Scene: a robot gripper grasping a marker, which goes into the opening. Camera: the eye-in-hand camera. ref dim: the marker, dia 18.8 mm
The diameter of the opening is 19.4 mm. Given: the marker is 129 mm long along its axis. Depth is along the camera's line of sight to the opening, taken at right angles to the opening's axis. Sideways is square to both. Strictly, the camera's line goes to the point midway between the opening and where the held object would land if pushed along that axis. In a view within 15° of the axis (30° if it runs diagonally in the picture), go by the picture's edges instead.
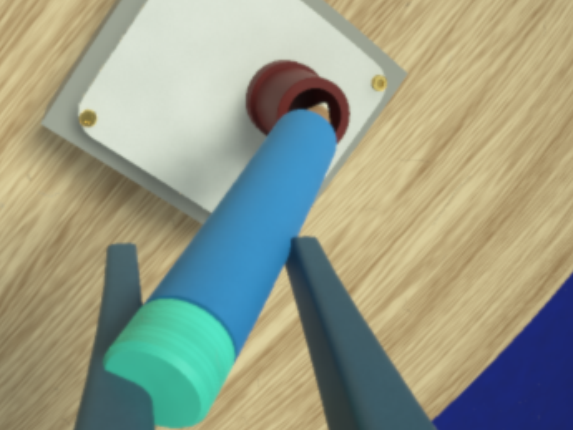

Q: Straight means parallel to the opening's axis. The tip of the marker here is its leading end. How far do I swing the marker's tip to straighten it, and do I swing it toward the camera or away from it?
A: 25°, toward the camera
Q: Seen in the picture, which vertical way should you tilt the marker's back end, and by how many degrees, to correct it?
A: Up, 23°
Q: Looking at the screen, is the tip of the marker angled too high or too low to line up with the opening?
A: Too high
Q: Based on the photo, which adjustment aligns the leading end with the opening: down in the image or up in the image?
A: Down
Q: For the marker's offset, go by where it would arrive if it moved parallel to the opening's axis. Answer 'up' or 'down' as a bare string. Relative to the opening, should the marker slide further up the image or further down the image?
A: down
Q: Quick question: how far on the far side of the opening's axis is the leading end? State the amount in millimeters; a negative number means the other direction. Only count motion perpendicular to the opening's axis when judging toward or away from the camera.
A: +0.5
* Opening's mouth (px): (314, 117)
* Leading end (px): (324, 105)
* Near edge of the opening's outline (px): (290, 104)
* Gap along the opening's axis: 1.6 mm
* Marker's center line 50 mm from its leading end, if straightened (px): (396, 144)
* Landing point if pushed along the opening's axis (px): (322, 104)
